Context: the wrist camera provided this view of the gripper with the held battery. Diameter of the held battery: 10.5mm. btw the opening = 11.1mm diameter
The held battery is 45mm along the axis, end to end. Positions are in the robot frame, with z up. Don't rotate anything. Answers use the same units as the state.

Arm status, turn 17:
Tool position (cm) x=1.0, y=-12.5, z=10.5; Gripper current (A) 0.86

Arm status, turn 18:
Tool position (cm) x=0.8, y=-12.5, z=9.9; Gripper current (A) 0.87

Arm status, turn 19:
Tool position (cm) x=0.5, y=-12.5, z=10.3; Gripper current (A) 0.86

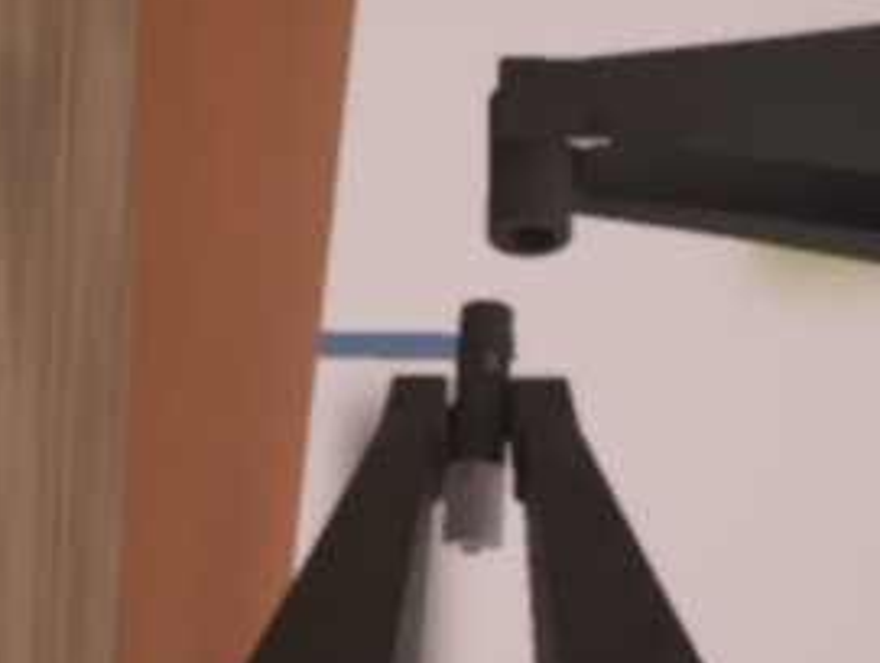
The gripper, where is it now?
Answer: x=0.5, y=-12.5, z=10.3
